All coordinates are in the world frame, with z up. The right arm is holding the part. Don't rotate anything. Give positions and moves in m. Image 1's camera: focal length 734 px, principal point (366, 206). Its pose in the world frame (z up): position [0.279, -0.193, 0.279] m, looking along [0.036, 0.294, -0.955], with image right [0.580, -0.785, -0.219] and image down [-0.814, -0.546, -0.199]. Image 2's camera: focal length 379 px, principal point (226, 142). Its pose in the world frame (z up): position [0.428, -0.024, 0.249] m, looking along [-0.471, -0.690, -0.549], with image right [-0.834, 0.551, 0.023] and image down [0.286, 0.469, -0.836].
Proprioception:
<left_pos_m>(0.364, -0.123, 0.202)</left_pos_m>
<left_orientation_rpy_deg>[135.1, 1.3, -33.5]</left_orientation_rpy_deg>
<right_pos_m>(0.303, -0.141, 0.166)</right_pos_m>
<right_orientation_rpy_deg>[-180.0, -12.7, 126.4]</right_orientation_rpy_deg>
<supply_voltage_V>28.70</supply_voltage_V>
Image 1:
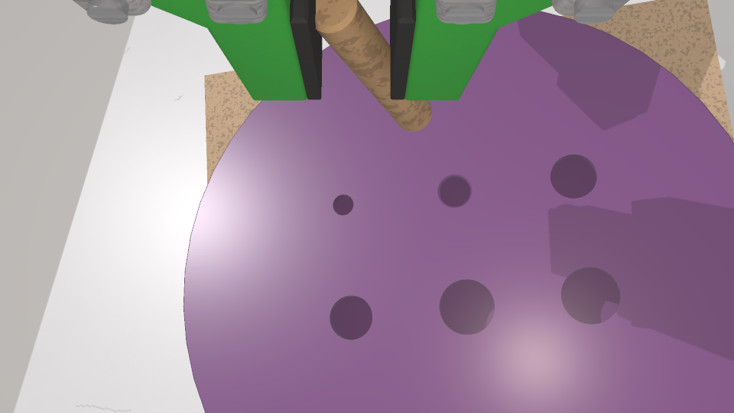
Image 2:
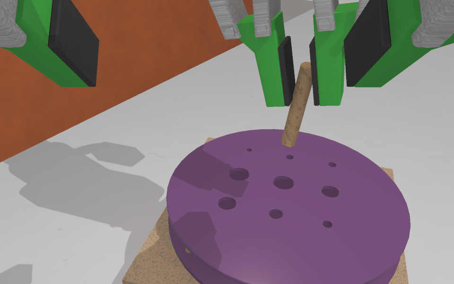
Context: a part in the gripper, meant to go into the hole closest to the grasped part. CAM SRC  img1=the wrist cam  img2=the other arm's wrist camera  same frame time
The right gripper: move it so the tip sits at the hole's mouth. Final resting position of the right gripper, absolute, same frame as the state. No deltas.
(0.301, -0.145, 0.111)

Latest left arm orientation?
[135.1, 1.3, -33.5]

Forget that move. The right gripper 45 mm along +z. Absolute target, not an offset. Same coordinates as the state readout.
(0.303, -0.141, 0.211)
